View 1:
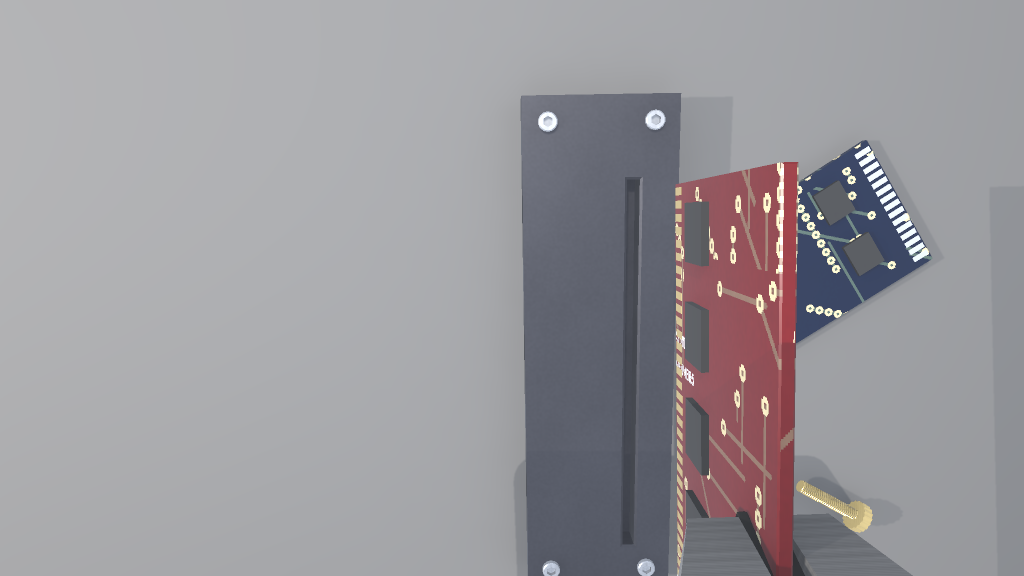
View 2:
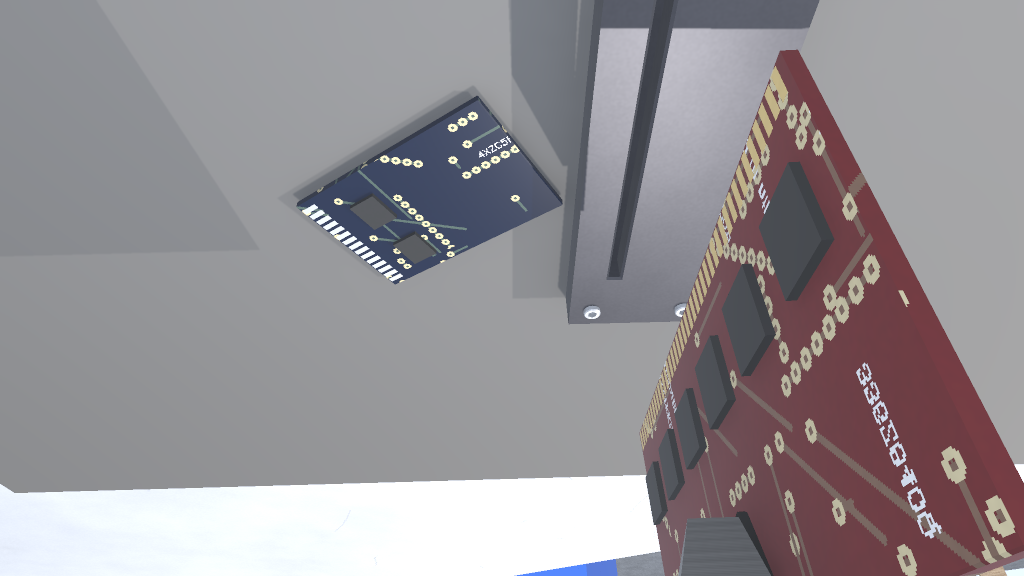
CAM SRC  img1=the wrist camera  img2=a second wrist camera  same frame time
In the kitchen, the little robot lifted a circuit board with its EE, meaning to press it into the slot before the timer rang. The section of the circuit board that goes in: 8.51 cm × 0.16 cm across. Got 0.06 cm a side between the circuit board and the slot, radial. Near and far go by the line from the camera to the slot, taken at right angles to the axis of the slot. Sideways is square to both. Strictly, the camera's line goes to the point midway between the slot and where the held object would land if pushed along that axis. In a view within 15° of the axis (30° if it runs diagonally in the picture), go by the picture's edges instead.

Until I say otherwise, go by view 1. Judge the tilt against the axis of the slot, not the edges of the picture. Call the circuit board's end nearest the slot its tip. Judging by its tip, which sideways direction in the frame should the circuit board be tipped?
Left
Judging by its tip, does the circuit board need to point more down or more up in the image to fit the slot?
up
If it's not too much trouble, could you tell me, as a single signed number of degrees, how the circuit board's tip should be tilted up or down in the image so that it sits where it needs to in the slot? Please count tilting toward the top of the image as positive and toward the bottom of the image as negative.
+4°
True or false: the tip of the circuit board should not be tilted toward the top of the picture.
False
